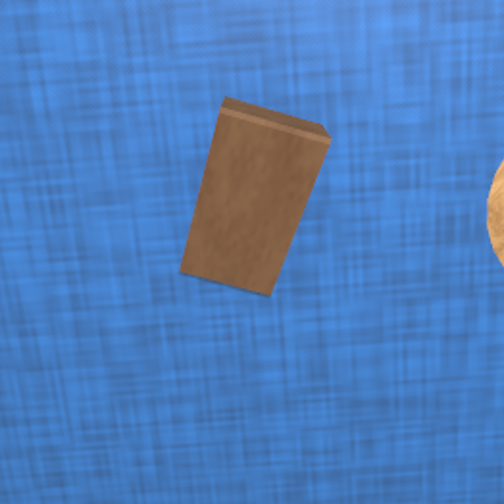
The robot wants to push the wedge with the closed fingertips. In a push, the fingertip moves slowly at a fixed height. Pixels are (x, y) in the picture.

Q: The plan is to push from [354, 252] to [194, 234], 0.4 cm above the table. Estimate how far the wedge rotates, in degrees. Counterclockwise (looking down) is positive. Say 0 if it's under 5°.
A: -49
